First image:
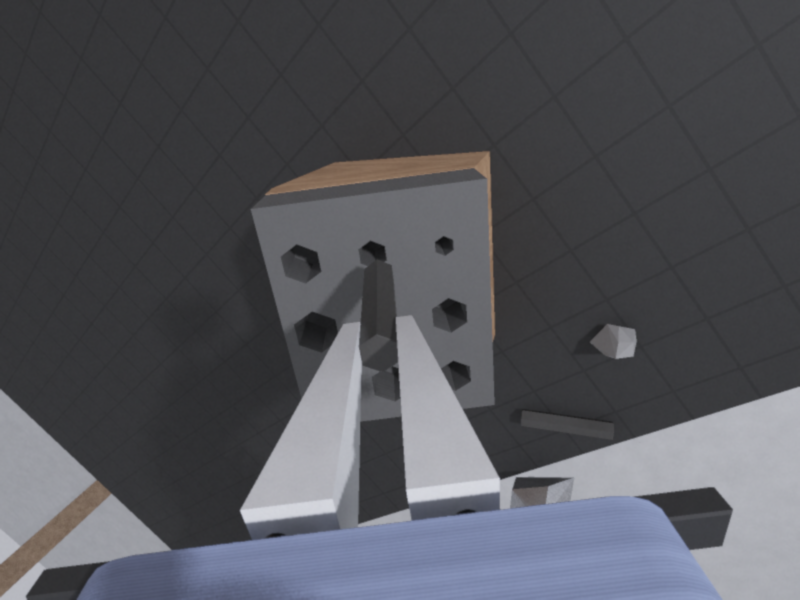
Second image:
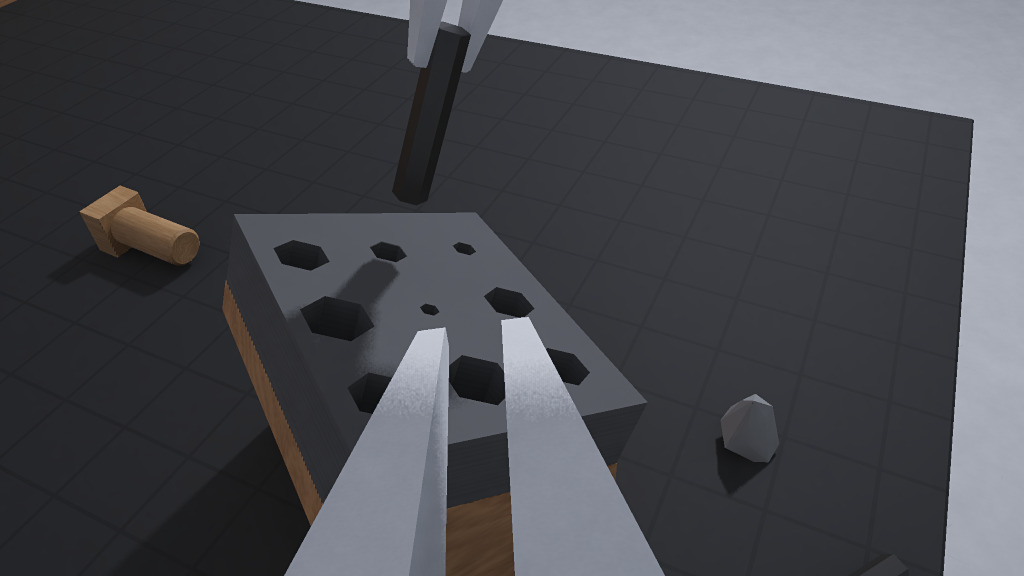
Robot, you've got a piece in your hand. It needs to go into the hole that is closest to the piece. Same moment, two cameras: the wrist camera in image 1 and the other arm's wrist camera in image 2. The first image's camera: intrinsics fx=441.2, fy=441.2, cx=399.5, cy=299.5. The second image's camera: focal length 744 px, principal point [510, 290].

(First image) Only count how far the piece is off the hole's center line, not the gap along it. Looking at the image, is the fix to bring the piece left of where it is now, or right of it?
The fix is to bring it left.
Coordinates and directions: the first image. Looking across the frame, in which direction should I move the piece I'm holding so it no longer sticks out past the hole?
To the left.
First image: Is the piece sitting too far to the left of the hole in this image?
No
